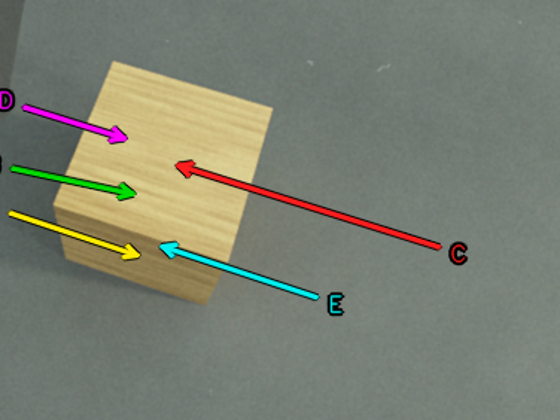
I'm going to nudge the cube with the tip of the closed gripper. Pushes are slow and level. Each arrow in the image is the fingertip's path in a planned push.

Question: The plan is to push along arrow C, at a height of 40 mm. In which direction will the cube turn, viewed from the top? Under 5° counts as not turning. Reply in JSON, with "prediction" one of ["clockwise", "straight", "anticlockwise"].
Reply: {"prediction": "straight"}
